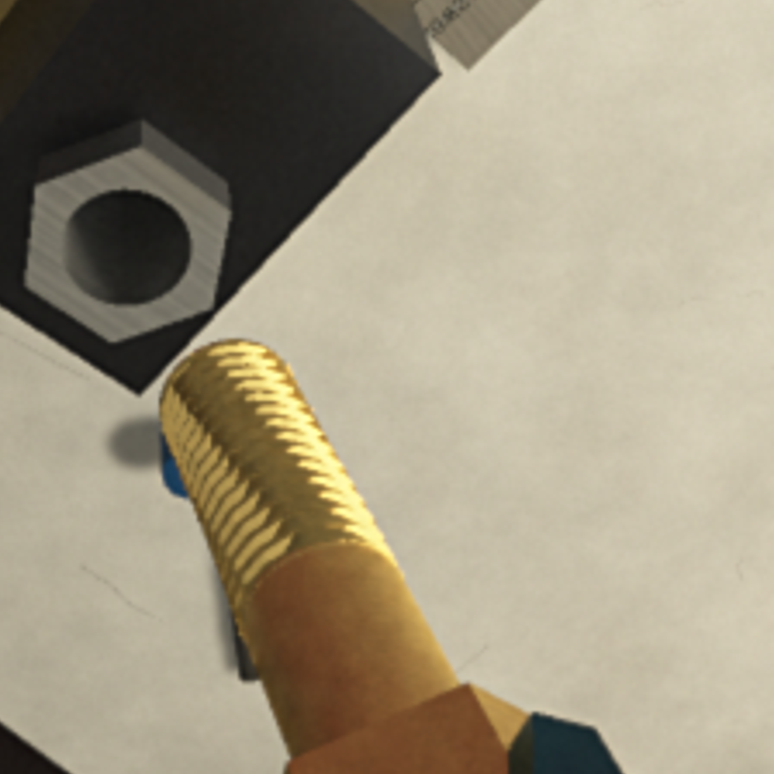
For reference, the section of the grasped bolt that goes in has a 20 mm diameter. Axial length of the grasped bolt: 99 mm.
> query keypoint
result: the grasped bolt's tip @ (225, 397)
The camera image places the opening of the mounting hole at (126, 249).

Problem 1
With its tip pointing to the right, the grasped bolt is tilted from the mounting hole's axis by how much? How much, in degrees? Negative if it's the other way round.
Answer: -11

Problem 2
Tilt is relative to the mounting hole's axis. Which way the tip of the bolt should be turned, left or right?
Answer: It should be turned to the right.

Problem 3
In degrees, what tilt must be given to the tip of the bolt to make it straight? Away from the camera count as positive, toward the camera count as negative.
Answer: -2°

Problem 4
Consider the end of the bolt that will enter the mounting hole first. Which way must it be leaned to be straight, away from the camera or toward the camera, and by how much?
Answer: Toward the camera, 2°

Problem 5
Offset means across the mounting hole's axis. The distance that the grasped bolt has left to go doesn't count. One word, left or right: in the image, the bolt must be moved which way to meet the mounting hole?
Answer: left

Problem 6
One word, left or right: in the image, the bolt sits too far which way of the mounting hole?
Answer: right

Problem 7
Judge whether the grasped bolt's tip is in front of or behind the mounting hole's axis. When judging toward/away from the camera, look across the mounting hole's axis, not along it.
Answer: behind

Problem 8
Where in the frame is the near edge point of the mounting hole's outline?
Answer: (123, 189)

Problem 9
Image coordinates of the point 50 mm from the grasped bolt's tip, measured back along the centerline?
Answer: (330, 625)

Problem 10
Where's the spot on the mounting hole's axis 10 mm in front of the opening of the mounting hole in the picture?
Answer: (125, 280)

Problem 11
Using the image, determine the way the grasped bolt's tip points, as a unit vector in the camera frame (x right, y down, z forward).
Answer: [-0.20, -0.56, 0.80]

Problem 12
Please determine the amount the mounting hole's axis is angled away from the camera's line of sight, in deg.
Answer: 28°

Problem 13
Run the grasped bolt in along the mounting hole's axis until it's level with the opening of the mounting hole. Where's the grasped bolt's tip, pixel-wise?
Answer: (214, 264)
